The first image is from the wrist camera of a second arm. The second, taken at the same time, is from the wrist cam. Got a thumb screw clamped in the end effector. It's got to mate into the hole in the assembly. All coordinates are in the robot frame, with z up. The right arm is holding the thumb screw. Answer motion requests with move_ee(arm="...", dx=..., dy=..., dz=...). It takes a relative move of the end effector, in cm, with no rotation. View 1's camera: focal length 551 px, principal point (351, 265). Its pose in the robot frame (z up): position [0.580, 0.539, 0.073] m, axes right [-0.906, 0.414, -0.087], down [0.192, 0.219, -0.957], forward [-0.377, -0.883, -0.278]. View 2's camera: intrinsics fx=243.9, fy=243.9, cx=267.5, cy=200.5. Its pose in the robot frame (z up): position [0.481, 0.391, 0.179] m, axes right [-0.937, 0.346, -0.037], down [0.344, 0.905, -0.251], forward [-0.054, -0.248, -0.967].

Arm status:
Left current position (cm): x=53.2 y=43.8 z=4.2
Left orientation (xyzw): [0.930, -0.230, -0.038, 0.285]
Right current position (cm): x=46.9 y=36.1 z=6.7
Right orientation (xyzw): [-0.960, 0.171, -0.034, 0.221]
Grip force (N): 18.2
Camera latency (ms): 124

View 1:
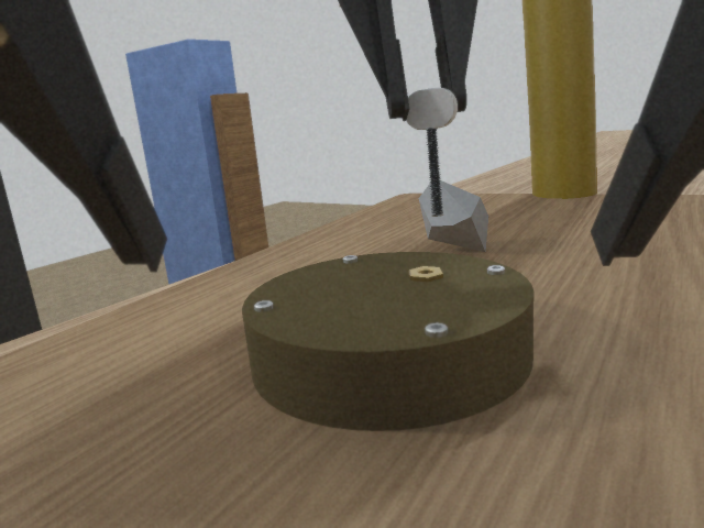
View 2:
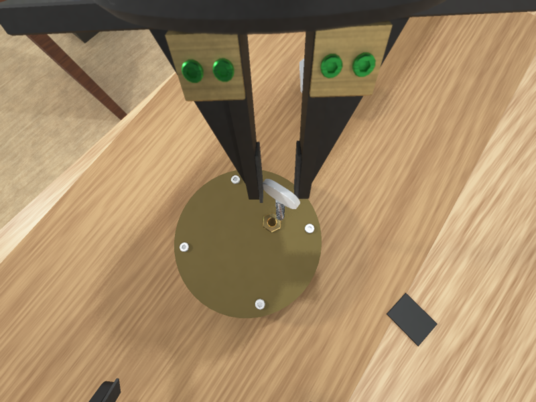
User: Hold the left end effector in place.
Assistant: move_ee(arm="left", dx=0.0, dy=0.0, dz=0.0)
